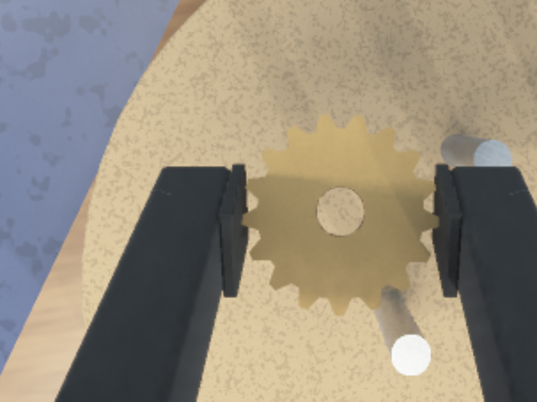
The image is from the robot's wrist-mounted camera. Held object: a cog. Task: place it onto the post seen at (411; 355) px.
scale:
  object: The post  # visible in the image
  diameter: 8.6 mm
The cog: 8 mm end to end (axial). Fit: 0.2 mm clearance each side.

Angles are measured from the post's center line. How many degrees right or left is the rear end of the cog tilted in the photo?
3° left.

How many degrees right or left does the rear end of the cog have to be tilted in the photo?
3° right.

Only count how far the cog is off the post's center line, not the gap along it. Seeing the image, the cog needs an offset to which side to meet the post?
The right

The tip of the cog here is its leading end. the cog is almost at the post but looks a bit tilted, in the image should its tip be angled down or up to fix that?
its tip should be angled up.

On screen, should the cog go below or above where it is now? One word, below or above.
below
